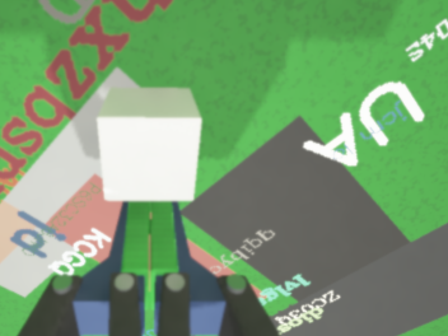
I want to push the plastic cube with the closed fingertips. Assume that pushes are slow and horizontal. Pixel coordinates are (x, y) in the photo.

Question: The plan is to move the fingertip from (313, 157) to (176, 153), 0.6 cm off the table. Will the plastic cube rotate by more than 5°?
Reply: Yes
